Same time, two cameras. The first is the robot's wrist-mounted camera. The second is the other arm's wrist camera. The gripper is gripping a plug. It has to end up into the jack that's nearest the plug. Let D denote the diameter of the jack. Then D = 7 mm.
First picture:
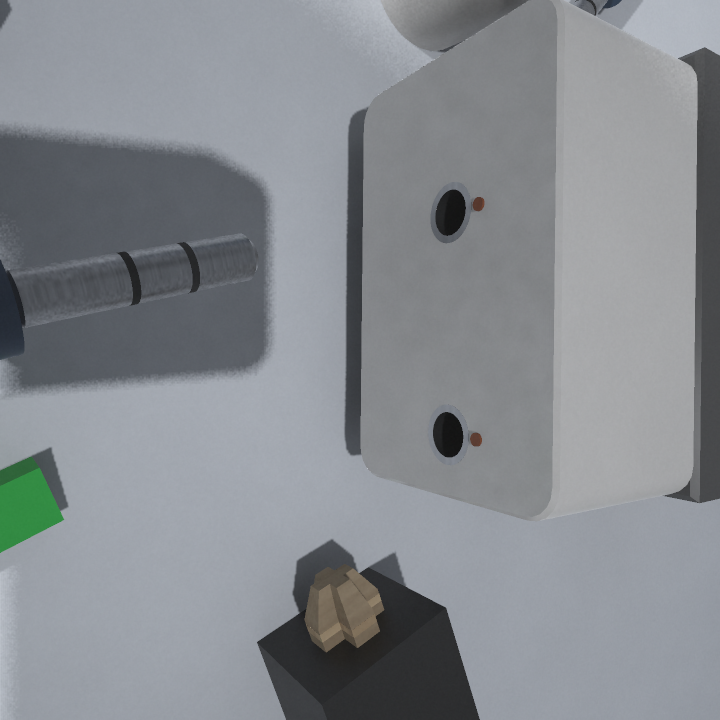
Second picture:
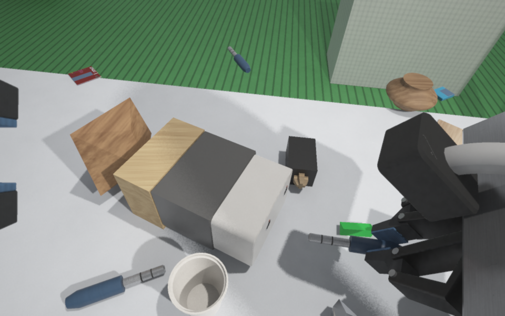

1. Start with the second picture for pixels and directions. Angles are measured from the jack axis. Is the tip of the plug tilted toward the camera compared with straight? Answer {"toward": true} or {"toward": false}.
{"toward": true}
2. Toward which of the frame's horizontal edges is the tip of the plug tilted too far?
Toward the bottom edge
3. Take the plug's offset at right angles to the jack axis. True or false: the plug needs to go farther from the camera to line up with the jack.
False
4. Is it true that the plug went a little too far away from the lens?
Yes
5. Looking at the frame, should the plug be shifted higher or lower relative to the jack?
Lower
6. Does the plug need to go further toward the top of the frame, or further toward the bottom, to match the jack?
Further toward the bottom
